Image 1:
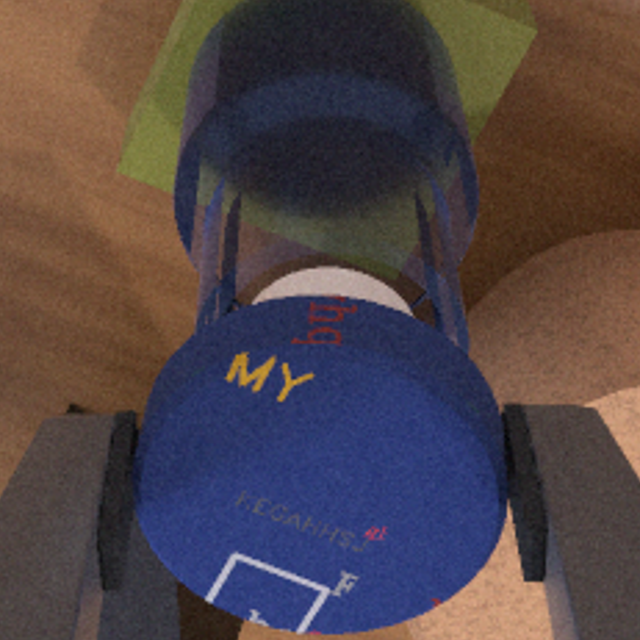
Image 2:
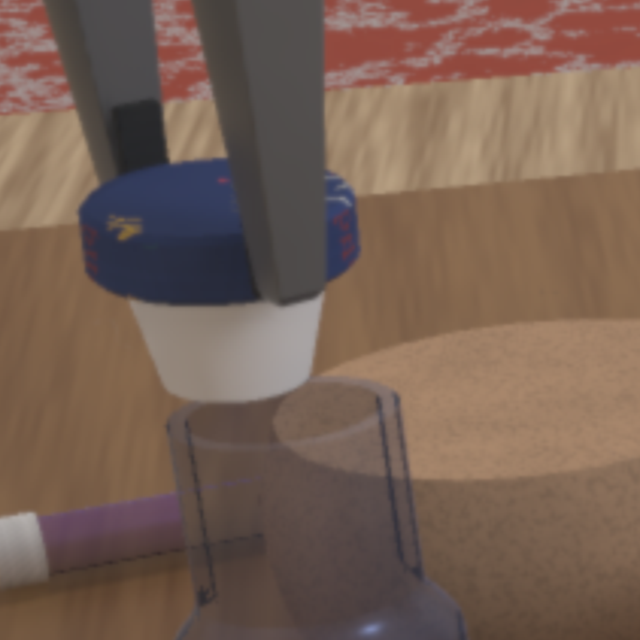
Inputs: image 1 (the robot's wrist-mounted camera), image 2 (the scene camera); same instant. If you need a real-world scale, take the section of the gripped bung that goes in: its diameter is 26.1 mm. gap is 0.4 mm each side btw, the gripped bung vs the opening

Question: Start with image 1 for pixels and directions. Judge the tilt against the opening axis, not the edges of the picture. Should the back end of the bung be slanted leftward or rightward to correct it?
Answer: It should be slanted rightward.

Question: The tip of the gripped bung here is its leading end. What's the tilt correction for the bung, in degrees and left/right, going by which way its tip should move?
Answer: 4° left

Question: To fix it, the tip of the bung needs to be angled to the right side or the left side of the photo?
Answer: It needs to be angled to the left side.

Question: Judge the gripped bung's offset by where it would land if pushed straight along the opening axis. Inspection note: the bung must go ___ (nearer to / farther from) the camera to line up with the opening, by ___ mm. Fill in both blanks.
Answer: Farther from, 6 mm
